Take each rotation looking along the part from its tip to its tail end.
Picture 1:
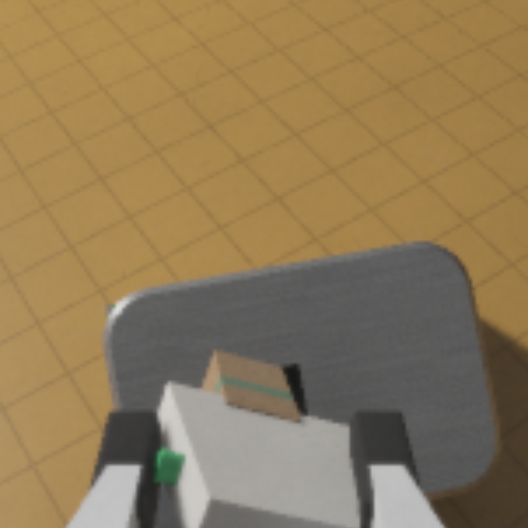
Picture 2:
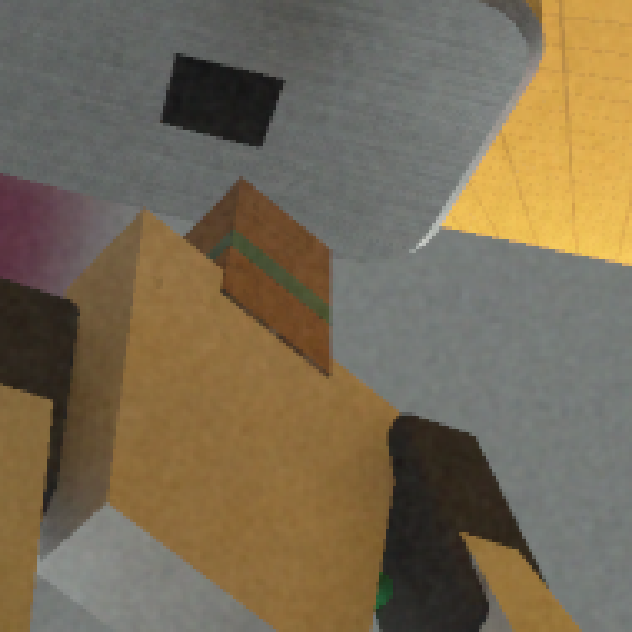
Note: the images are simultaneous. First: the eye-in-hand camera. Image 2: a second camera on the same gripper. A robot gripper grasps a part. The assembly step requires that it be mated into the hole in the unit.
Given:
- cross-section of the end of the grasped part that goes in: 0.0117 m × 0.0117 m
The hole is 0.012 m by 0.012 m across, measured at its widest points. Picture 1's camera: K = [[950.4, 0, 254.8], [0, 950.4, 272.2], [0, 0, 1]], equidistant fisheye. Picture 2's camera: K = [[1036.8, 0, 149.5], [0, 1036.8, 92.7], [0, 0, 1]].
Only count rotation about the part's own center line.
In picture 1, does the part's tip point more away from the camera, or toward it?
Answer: away
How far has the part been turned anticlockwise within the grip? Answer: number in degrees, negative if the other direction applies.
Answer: 18
